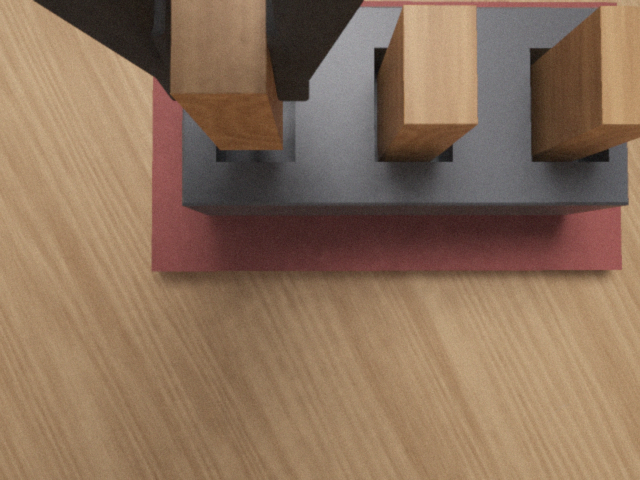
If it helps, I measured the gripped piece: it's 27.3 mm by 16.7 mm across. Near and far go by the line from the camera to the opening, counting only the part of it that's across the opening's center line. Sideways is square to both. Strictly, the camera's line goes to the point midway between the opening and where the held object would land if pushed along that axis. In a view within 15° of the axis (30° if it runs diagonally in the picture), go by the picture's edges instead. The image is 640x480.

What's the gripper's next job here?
It's lined up and straight, so push it straight in.
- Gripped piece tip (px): (251, 99)
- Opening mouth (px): (255, 104)
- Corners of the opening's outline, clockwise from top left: (216, 46), (295, 47), (295, 162), (216, 162)
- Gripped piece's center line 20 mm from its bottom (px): (240, 71)
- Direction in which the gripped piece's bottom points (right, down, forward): [-0.01, 0.03, 1.00]

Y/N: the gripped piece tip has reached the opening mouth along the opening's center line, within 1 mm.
No
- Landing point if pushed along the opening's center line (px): (255, 109)
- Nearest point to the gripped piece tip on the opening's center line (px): (252, 94)
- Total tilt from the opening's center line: 0°
